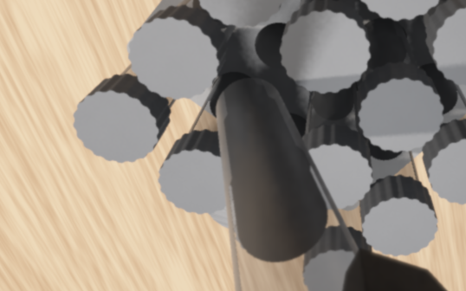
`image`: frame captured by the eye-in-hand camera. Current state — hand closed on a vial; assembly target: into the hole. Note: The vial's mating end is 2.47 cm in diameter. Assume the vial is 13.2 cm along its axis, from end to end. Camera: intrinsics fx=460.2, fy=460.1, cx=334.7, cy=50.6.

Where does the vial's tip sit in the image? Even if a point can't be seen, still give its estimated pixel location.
[249, 108]
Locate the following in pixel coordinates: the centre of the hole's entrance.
[280, 46]
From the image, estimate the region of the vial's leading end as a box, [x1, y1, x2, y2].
[219, 80, 278, 135]
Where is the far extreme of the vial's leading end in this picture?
[242, 135]
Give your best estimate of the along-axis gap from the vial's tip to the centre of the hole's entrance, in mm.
66
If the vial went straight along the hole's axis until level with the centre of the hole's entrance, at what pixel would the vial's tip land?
[271, 43]
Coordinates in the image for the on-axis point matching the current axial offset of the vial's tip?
[260, 112]
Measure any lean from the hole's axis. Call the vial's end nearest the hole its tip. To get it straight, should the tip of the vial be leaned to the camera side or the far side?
Lean it 13° to the camera side.
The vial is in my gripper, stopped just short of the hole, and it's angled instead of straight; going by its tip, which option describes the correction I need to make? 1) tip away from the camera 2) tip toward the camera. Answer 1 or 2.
2
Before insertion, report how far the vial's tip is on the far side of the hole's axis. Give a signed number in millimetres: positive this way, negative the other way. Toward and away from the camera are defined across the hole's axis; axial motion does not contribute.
0
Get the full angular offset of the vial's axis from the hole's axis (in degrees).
18
